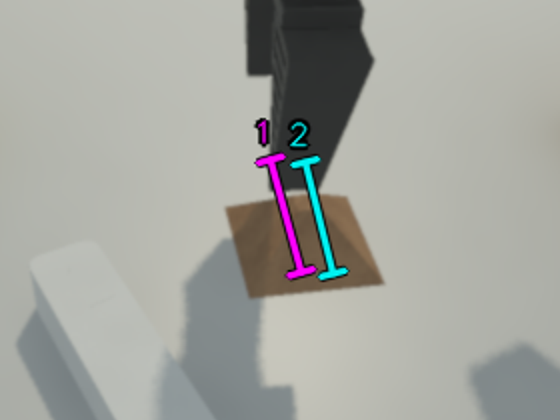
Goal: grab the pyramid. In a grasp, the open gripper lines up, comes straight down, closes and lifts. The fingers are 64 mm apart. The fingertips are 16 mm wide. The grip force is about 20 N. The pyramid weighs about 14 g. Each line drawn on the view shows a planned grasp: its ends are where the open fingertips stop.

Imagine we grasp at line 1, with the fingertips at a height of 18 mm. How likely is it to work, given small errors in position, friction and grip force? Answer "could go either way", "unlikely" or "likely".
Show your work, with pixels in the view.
Open fingertips: (270, 159) and (301, 272)
Way in: clear.
The fingers overlap it by 3 mm from their tips.
They meet a corner or a slope.
That's too steep for friction to hold.
Answer: unlikely
